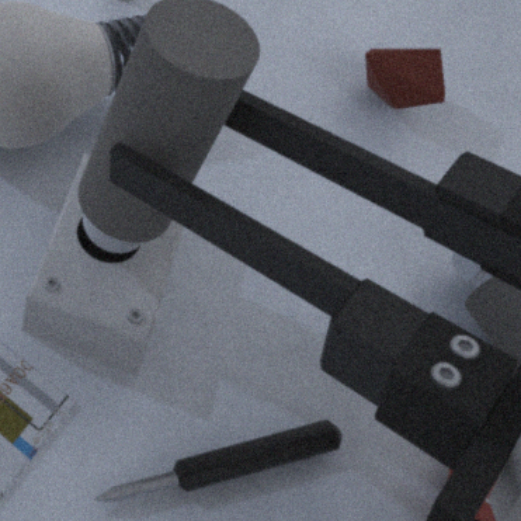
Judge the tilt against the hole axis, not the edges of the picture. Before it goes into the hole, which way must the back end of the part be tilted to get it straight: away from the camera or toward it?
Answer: The back end must be tilted 3.2° toward the camera.
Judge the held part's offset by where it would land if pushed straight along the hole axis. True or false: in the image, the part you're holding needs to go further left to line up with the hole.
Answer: True
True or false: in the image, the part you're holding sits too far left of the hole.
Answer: False
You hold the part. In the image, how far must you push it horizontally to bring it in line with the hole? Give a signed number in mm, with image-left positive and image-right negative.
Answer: +0.7 mm
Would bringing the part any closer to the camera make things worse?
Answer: No
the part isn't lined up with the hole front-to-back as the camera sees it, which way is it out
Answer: back, away from the camera
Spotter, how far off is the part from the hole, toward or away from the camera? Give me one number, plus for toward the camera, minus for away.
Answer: -1.6 mm
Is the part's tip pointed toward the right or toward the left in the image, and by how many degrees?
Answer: Toward the left, 6.5°
